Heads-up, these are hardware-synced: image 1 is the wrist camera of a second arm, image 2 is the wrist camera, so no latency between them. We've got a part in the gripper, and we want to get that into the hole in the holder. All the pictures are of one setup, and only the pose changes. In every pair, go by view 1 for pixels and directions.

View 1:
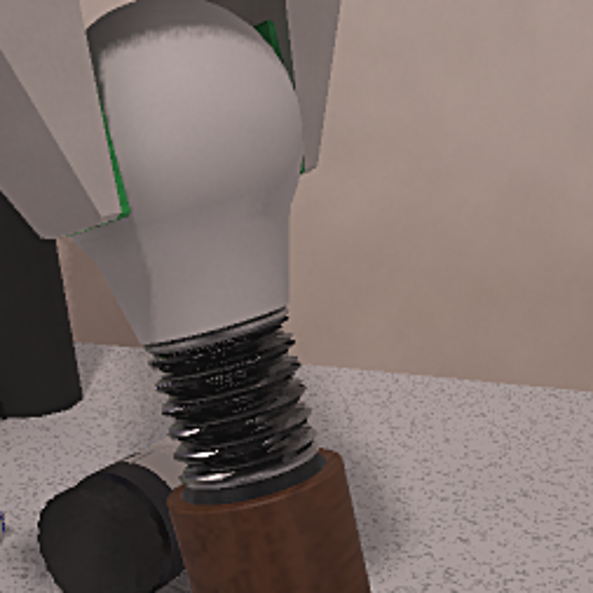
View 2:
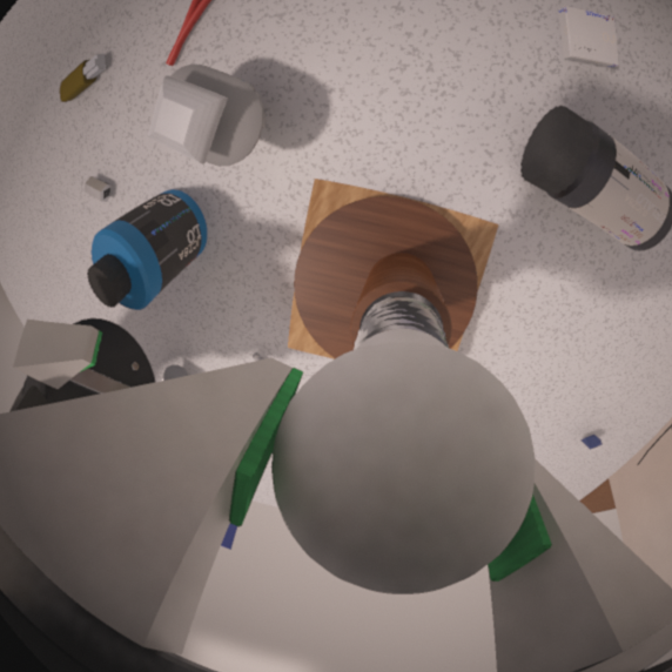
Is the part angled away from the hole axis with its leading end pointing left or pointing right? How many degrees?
0 degrees
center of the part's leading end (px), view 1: (250, 467)
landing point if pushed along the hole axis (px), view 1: (252, 477)

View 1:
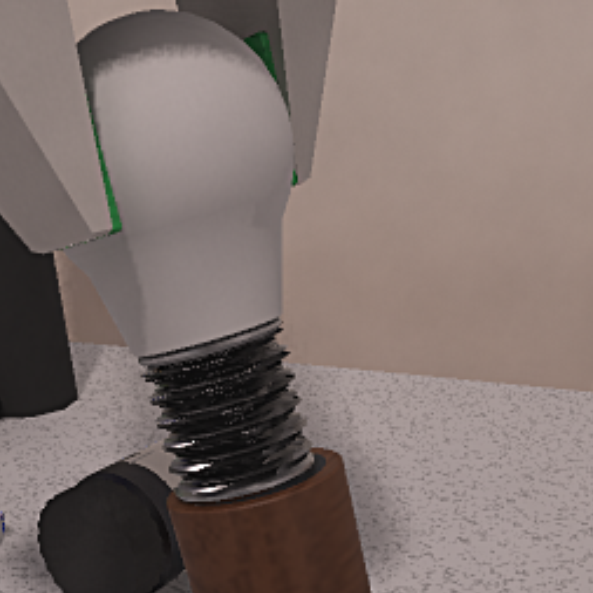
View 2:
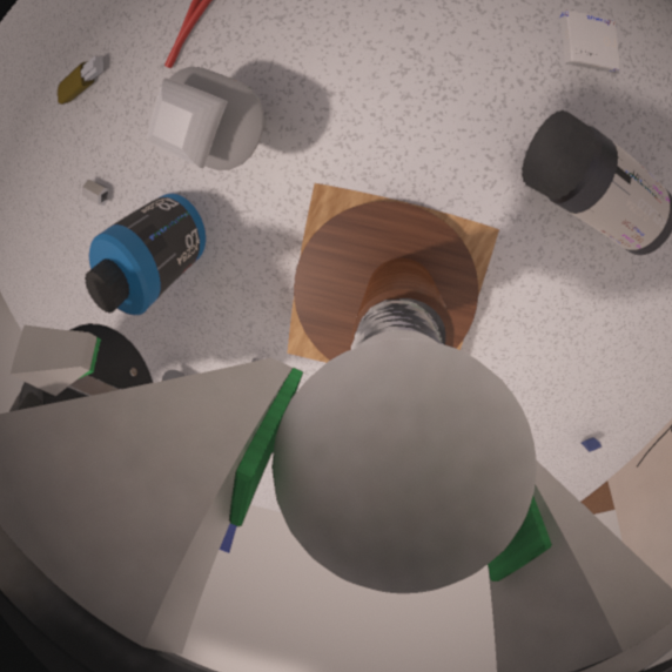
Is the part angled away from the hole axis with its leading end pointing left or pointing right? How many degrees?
1 degree right
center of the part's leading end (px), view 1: (245, 479)
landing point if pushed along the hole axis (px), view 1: (246, 481)

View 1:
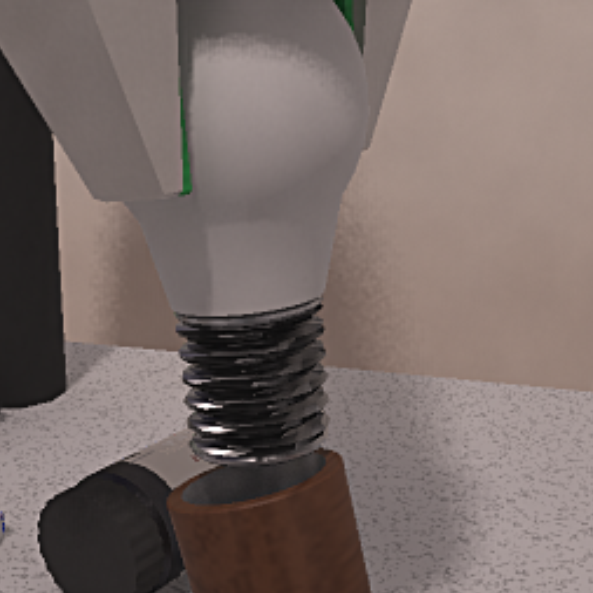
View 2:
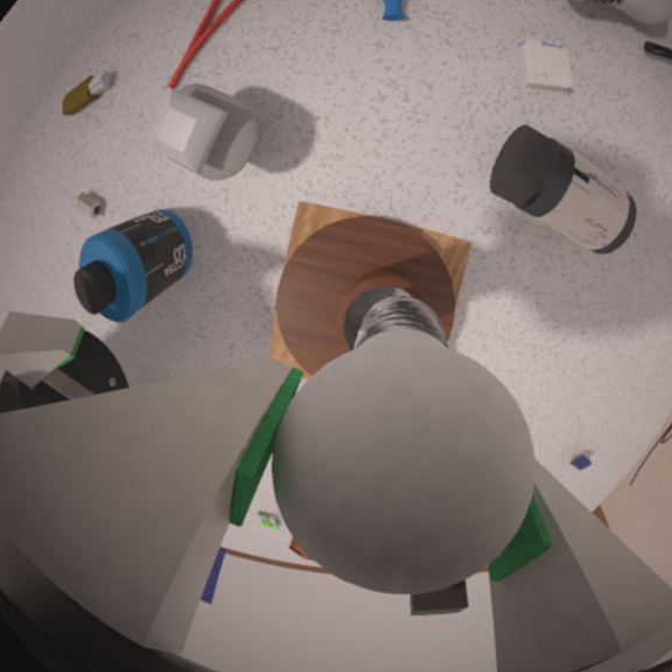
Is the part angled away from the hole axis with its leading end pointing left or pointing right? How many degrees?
8 degrees left
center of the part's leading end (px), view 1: (259, 442)
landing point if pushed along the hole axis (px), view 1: (265, 467)

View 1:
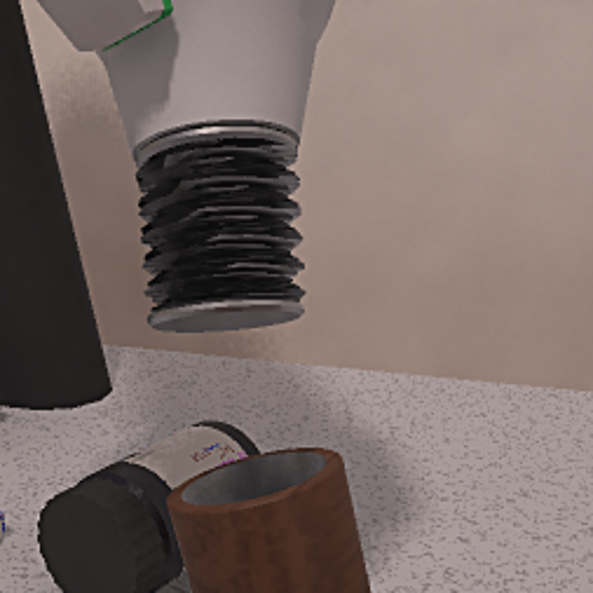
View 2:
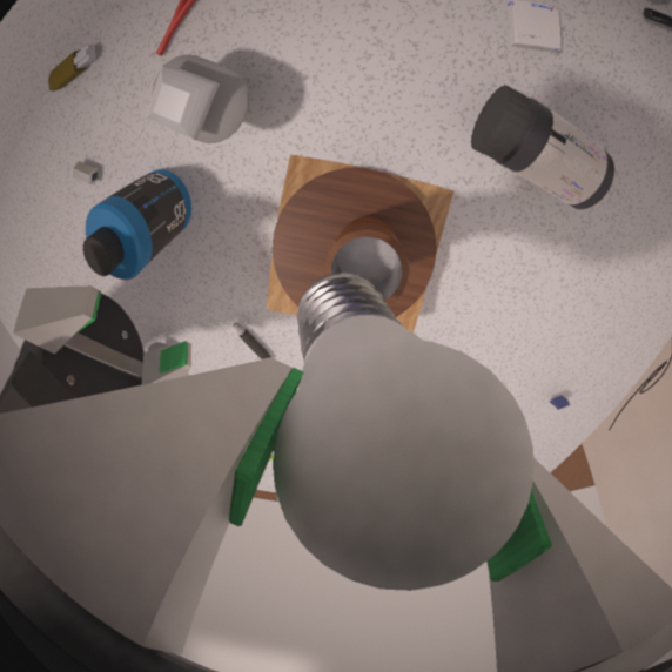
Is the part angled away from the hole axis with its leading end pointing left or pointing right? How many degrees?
11 degrees left
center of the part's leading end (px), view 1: (226, 322)
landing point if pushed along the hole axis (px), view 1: (266, 487)

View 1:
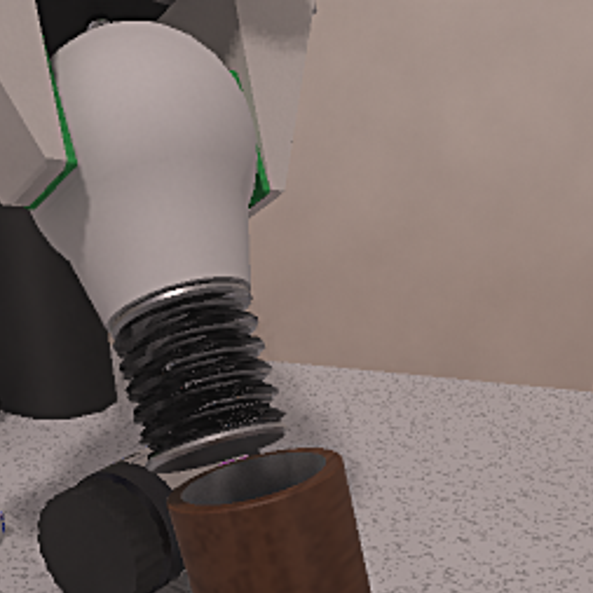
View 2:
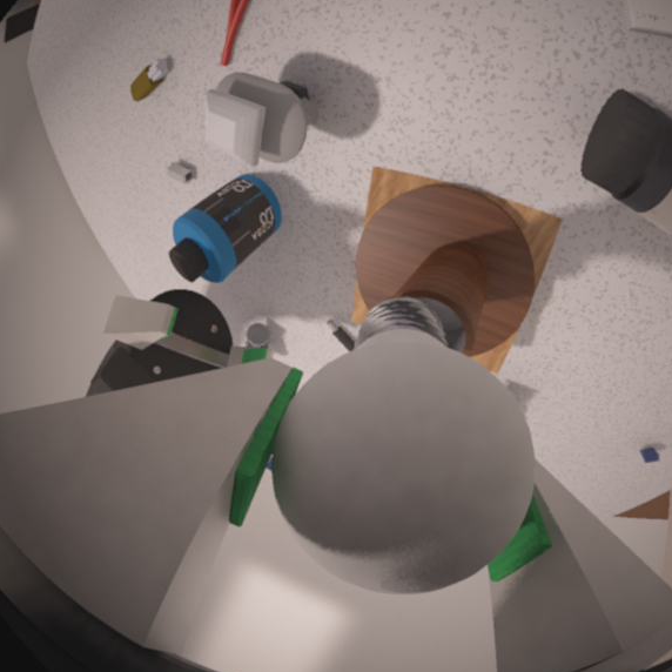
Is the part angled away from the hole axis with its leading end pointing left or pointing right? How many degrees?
1 degree right
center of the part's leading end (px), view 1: (218, 453)
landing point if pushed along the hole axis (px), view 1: (228, 491)

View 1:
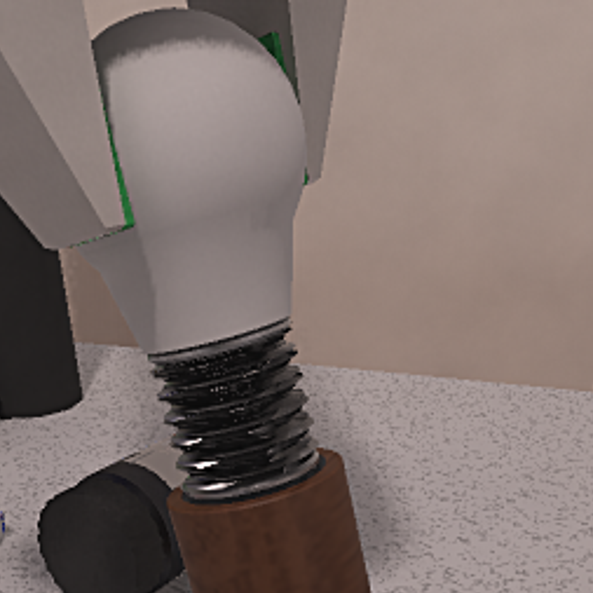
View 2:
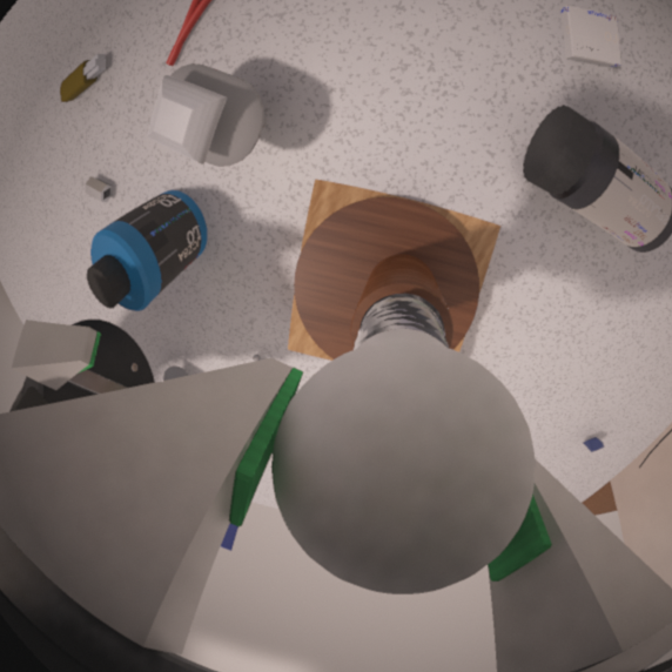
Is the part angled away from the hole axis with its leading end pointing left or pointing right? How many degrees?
0 degrees
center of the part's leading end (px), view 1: (251, 476)
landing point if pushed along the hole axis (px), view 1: (252, 477)
